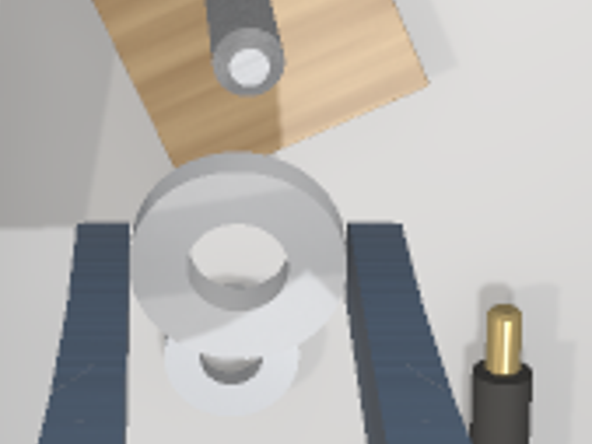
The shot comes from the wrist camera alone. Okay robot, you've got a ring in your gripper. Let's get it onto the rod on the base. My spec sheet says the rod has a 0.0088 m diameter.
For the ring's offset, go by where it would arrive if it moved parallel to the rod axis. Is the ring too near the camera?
No
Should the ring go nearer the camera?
Yes
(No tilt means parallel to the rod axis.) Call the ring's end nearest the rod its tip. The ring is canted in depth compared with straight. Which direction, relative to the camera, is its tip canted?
Toward the camera
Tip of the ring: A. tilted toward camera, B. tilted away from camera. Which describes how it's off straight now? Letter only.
A
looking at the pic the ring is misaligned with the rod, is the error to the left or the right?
to the left
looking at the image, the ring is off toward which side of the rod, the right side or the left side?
the left side
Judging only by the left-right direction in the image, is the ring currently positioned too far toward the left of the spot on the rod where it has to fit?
Yes
